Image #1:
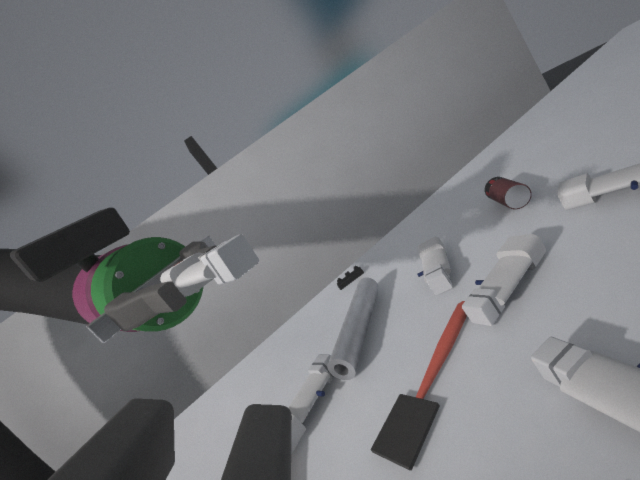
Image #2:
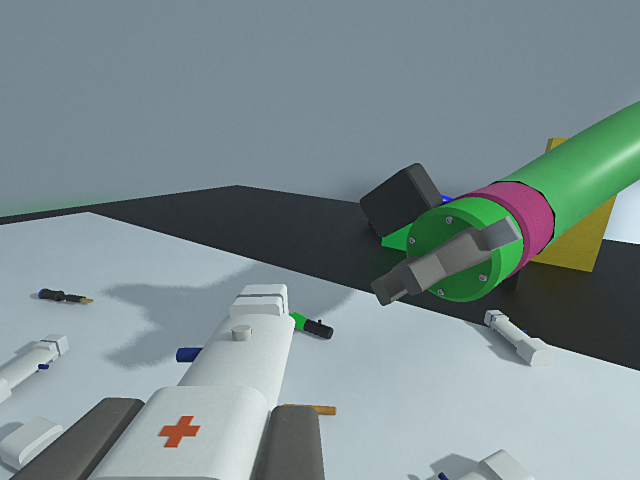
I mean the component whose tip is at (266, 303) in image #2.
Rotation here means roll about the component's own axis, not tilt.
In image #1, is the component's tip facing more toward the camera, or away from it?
Toward

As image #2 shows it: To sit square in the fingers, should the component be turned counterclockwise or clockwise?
Clockwise
